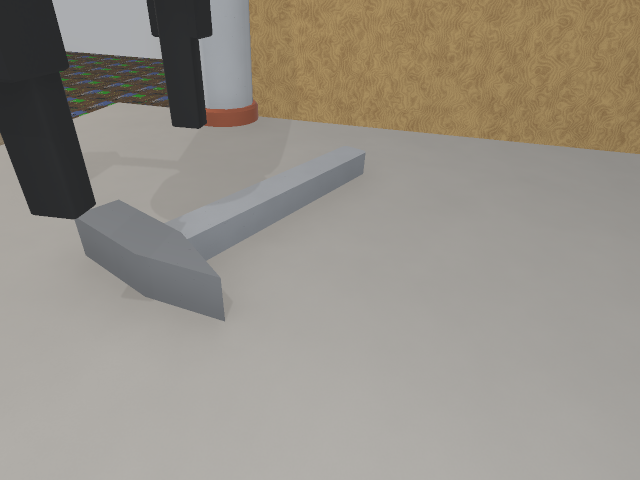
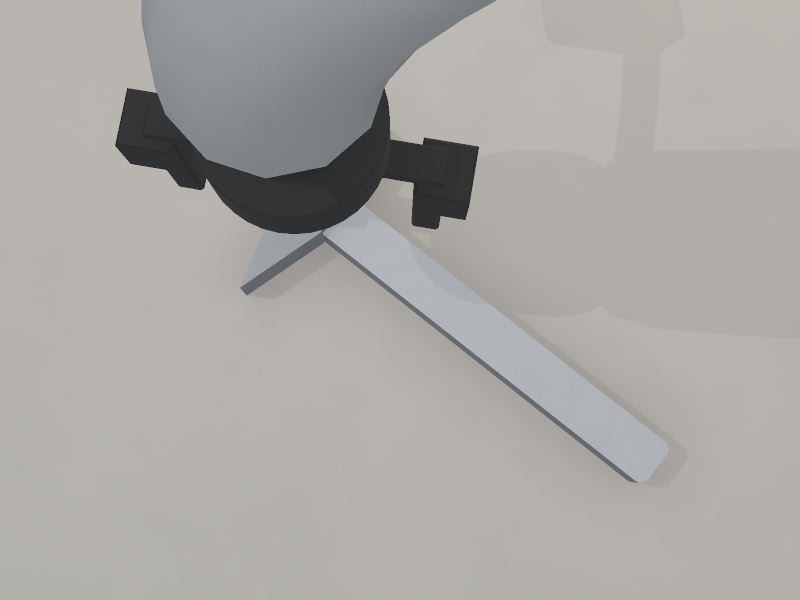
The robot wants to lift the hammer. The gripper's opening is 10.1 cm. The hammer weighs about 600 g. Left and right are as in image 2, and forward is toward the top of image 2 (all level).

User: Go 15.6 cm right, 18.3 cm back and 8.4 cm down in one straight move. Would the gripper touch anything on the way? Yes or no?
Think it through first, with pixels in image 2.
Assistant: Path of the gripper's tip: [310, 190] to [612, 565]
Height above the table: 7.2 cm to -1.1 cm
After 15.6 cm, a finger hits the hammer at [599, 452].
Answer: Yes
